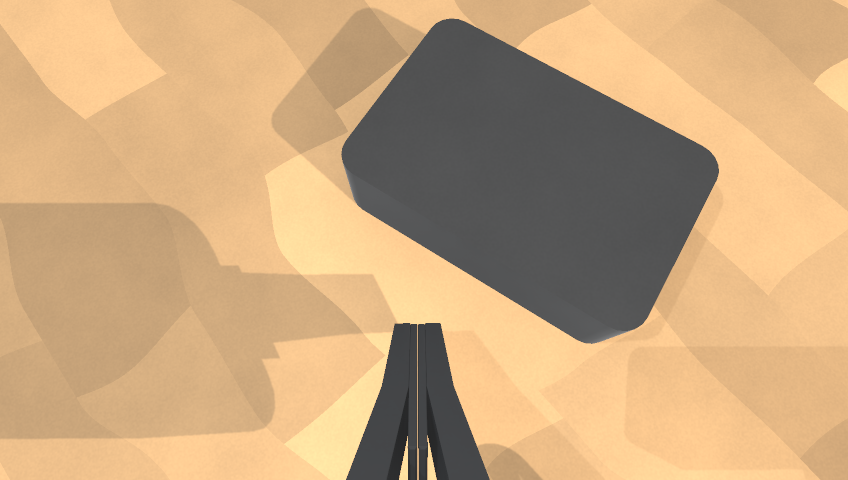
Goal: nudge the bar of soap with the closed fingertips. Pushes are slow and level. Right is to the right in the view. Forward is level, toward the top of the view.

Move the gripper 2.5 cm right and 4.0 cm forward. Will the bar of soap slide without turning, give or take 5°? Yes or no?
Yes

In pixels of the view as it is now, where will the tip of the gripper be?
(503, 205)

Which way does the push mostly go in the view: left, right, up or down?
up

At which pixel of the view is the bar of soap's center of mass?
(520, 180)
